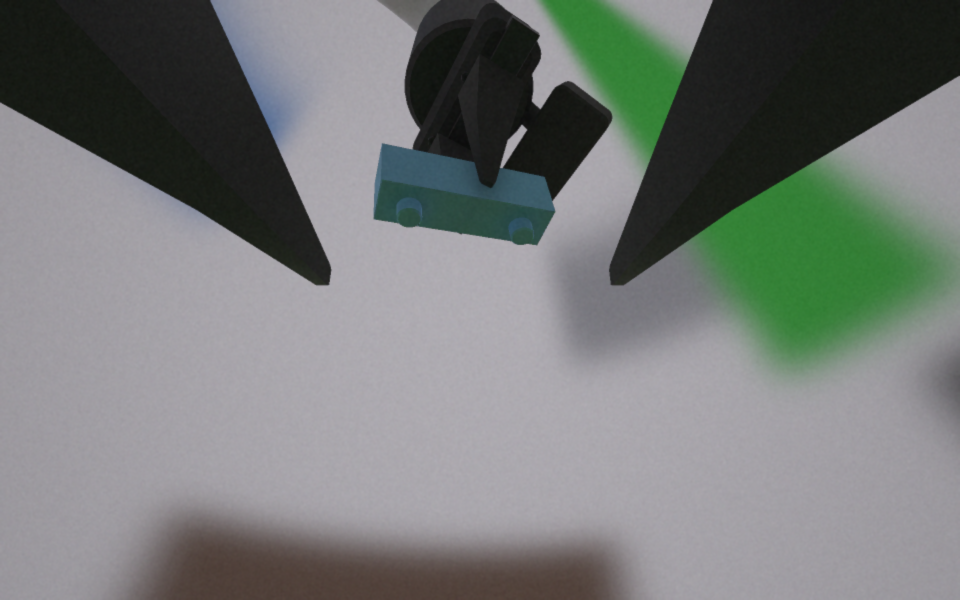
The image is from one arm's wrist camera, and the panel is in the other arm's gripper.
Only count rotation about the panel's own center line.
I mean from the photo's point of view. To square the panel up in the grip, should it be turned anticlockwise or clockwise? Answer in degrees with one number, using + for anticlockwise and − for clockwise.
-13
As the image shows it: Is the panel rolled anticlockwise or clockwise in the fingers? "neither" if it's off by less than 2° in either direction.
Anticlockwise
